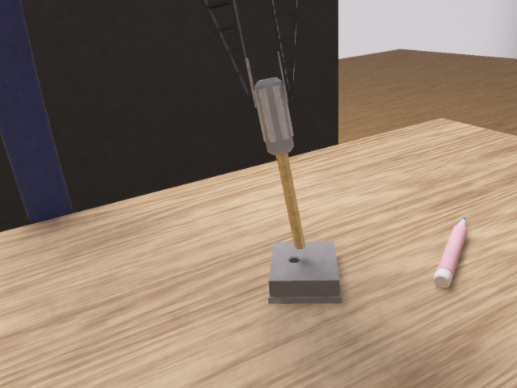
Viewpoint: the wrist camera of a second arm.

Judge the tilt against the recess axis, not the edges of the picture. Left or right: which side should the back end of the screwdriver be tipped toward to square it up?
Right

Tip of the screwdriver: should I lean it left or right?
Left.

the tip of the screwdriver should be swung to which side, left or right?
left

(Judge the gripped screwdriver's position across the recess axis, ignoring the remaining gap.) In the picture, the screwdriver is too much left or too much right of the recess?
Too much right

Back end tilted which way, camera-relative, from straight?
Away from the camera.

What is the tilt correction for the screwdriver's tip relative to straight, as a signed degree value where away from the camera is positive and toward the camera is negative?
+3°
